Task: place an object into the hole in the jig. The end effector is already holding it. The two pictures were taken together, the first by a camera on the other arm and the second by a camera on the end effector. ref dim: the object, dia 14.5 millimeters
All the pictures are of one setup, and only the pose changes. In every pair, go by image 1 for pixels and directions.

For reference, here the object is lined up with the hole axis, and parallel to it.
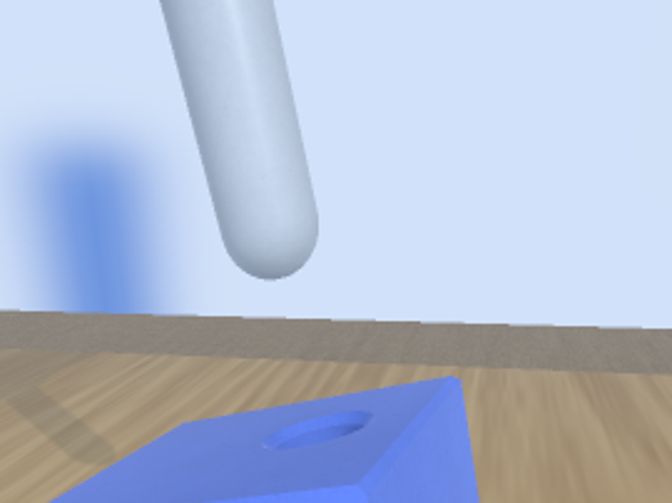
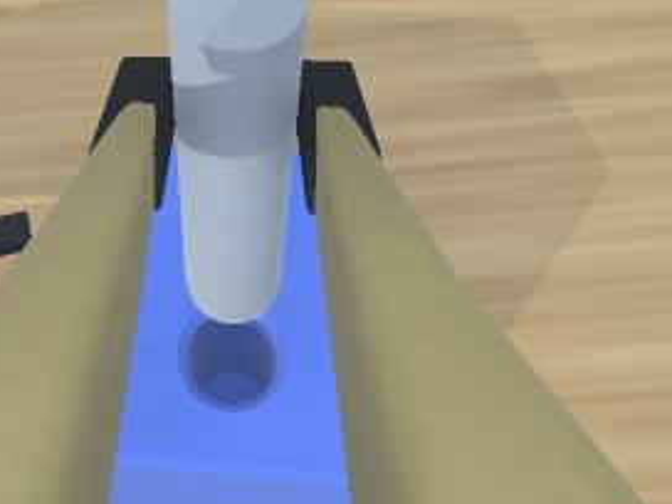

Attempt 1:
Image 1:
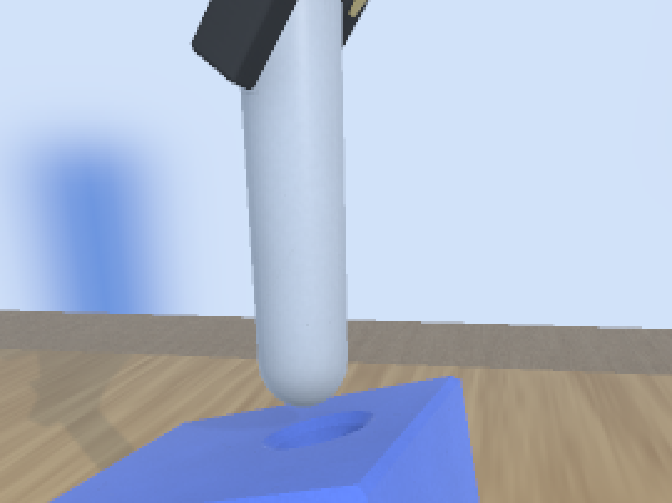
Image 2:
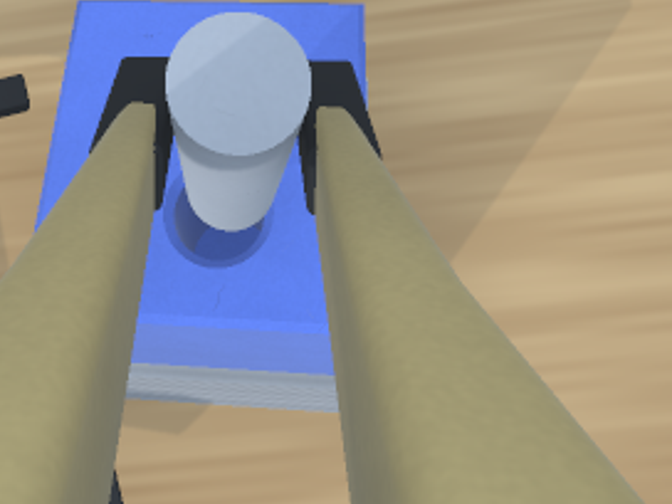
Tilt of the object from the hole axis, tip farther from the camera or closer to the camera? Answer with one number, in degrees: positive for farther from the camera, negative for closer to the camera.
-1
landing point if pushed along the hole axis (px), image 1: (310, 427)

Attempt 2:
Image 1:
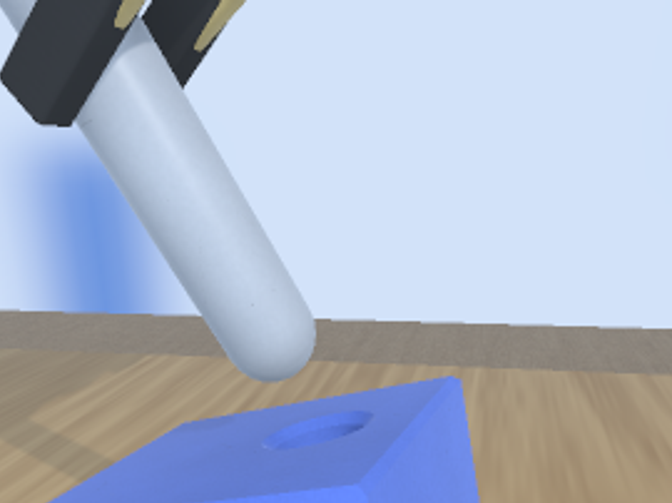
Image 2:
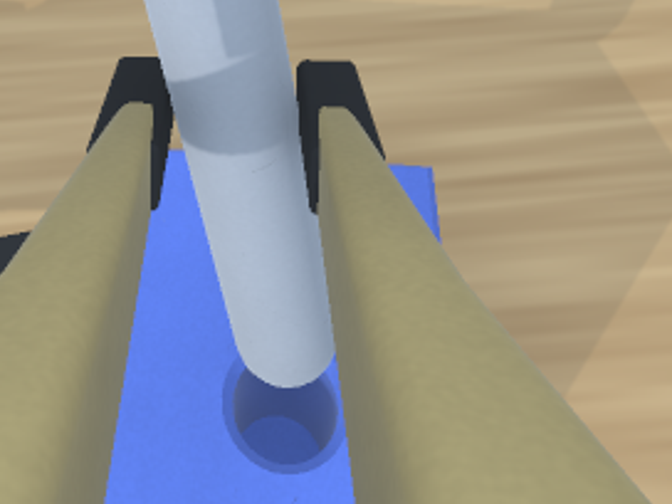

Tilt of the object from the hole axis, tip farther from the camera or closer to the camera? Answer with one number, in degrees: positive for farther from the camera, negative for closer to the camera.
5
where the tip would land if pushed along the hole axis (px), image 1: (307, 430)

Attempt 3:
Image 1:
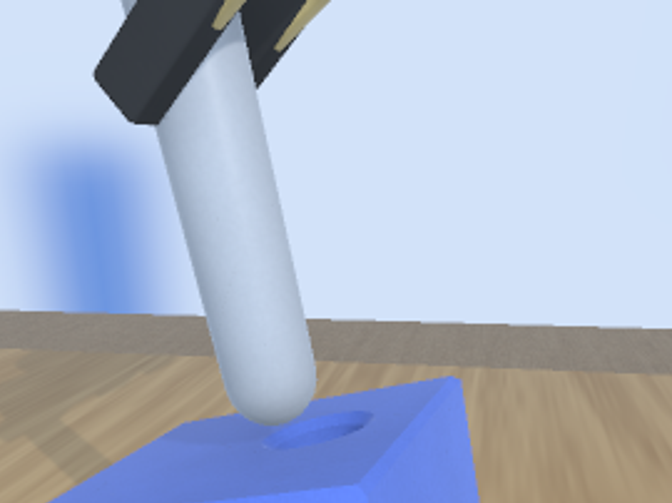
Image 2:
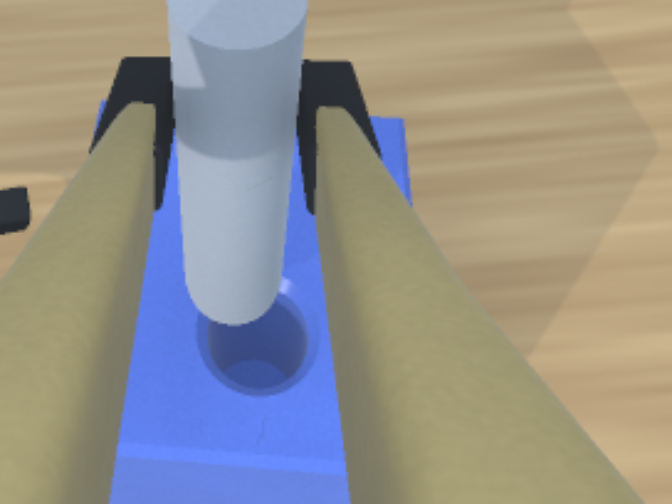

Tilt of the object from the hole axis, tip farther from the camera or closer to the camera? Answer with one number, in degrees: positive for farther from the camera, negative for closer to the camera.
0
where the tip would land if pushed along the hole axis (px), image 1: (285, 440)

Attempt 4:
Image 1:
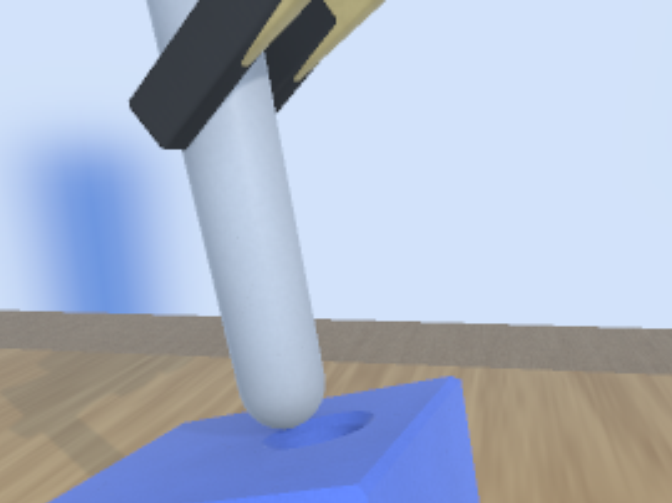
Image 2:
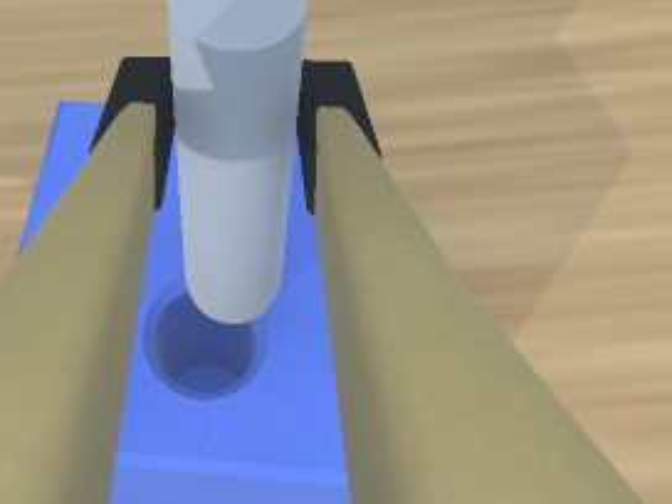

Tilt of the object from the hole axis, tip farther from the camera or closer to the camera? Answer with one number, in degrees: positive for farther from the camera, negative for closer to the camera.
1
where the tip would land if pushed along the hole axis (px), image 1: (291, 428)
